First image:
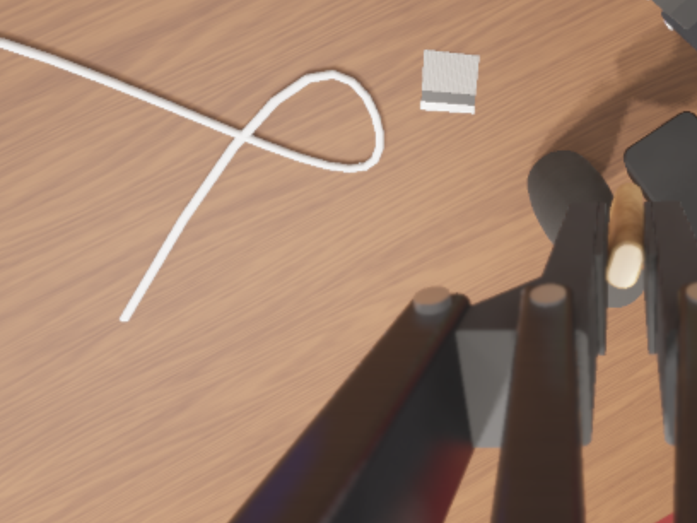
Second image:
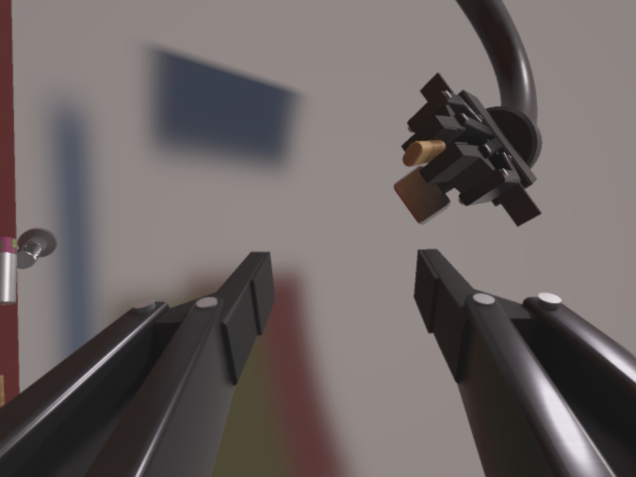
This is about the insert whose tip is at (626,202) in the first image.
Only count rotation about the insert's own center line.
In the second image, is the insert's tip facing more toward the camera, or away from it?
Toward

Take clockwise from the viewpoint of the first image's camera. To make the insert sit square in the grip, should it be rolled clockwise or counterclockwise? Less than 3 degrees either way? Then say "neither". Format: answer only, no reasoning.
Counterclockwise

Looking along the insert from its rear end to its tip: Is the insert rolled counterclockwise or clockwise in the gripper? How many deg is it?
Clockwise, 17 degrees

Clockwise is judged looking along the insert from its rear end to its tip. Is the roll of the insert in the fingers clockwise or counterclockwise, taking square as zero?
Clockwise
